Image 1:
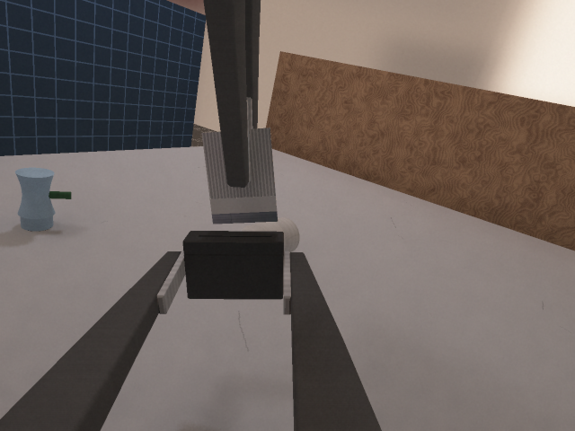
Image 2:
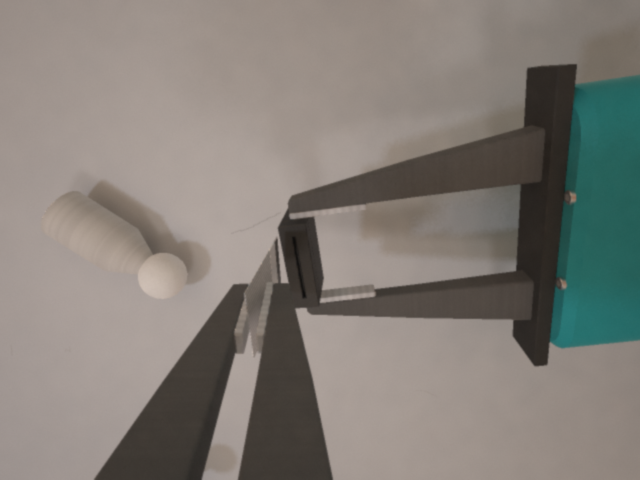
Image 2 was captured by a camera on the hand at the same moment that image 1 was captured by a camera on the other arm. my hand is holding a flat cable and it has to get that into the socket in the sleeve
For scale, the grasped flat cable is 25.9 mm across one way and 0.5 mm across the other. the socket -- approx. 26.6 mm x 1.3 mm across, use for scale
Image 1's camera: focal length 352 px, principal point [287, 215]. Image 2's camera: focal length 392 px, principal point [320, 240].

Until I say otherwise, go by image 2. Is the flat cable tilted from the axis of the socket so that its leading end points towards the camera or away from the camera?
Towards

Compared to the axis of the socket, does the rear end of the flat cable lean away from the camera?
Yes

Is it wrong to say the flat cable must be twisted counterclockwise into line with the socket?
No

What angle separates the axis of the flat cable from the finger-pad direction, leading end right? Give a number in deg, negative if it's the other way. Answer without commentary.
+11.3

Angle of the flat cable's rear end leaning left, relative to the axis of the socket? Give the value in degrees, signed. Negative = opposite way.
+2.8
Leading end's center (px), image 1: [245, 222]
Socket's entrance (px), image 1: [235, 235]
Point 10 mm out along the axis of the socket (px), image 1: [234, 210]
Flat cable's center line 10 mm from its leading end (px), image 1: [242, 197]
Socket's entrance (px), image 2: [299, 268]
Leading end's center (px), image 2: [279, 266]
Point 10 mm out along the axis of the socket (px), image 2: [295, 281]
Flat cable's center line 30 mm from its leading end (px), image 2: [254, 317]
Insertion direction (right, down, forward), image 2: [0.09, -0.39, 0.92]
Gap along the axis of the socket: 0.28 cm
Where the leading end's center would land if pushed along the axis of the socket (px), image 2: [280, 263]
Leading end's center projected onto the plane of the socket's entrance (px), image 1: [245, 229]

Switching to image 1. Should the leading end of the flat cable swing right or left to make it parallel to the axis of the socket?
Left

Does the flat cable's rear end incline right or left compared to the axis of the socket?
Left
